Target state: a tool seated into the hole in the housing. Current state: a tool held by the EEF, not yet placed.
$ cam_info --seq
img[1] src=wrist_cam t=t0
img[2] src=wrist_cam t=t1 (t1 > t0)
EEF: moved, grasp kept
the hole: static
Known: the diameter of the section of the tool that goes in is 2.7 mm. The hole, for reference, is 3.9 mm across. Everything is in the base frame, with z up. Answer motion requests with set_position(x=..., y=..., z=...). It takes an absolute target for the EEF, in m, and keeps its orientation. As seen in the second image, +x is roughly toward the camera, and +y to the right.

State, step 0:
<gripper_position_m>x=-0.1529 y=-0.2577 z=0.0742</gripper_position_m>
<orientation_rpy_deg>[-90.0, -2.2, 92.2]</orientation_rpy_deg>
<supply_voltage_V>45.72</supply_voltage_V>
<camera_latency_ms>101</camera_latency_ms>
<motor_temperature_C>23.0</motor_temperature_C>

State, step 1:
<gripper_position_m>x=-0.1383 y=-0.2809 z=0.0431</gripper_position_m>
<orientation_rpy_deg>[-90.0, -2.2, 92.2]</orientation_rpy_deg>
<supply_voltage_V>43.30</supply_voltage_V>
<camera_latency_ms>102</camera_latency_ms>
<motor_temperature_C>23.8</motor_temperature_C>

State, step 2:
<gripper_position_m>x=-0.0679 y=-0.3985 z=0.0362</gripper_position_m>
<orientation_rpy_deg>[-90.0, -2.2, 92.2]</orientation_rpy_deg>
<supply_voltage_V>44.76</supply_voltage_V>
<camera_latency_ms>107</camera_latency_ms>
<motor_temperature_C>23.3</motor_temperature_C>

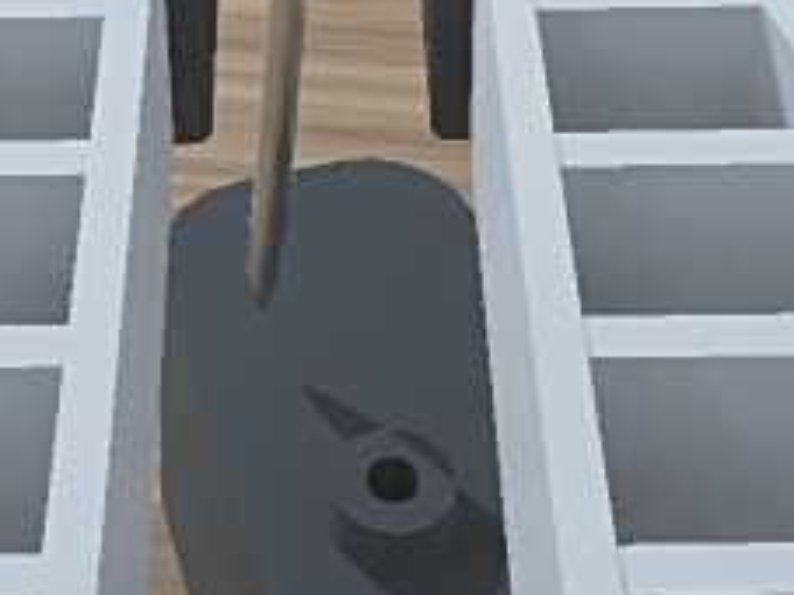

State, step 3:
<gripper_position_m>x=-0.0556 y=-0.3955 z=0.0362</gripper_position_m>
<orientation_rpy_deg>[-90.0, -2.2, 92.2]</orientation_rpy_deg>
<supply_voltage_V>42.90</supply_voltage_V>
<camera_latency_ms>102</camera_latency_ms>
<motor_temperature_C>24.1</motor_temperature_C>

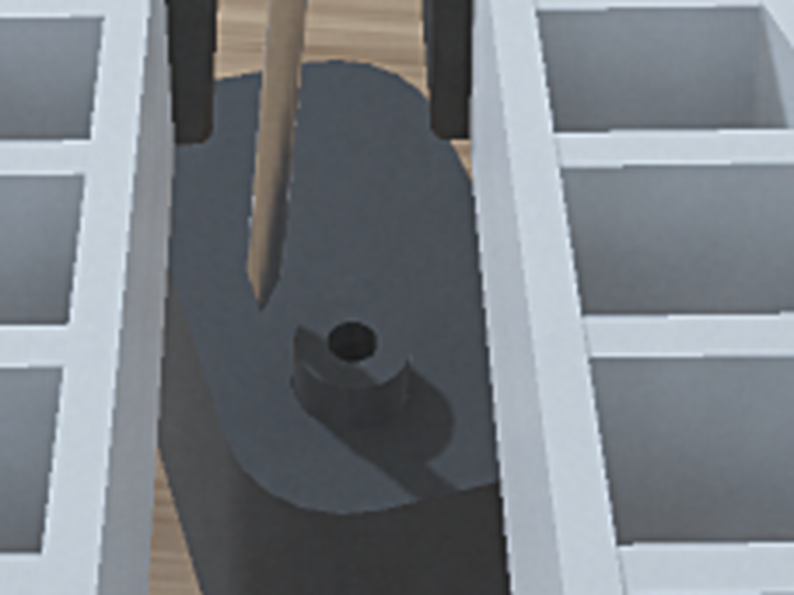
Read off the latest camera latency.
102 ms

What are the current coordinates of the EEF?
x=-0.0556 y=-0.3955 z=0.0362
